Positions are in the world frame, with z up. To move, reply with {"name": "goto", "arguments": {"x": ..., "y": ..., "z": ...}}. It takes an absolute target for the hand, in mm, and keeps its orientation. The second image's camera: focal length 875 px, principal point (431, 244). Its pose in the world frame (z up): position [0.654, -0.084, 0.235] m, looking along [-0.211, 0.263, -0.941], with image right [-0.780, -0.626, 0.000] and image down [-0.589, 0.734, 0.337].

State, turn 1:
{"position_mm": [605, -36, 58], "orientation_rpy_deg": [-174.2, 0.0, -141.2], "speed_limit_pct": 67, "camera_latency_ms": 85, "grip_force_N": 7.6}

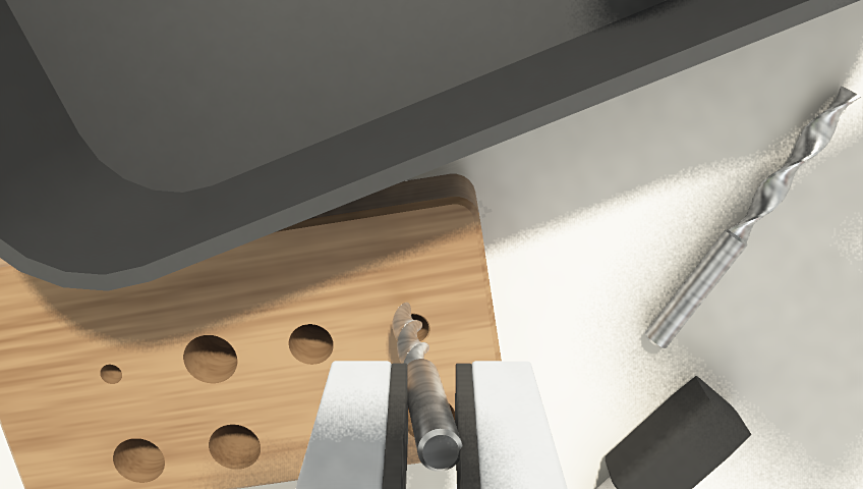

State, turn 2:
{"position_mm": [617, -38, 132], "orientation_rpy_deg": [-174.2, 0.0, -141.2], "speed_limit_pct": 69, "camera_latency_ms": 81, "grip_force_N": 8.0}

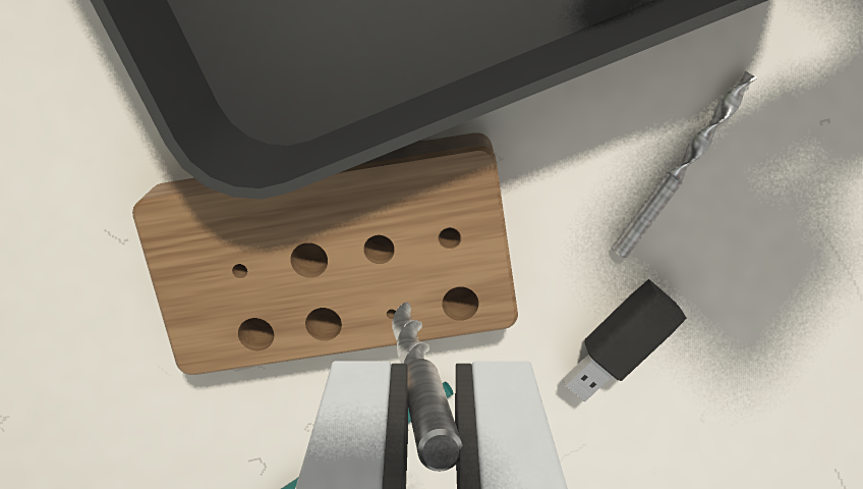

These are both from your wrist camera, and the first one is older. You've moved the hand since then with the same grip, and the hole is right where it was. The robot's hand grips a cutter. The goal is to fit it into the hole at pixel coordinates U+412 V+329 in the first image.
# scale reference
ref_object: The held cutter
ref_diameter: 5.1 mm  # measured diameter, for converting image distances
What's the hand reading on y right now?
-38

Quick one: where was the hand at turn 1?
[605, -36, 58]
